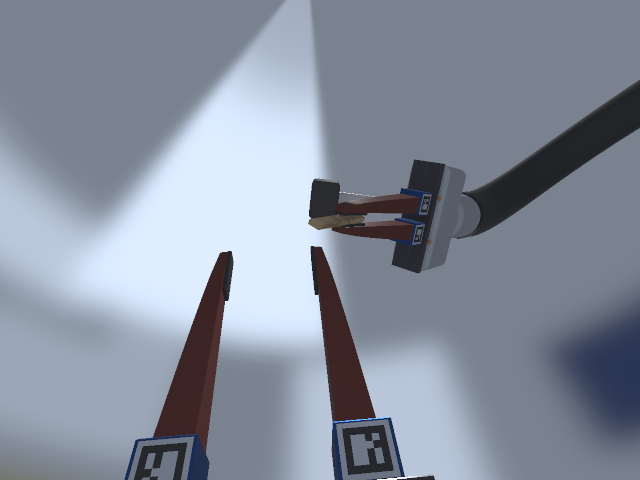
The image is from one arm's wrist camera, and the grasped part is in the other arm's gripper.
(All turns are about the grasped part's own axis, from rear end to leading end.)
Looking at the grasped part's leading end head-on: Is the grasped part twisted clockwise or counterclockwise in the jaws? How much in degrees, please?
Clockwise, 13°
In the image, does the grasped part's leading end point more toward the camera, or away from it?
Toward
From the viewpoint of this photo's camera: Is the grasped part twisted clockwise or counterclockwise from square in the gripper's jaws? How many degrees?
Clockwise, 13°
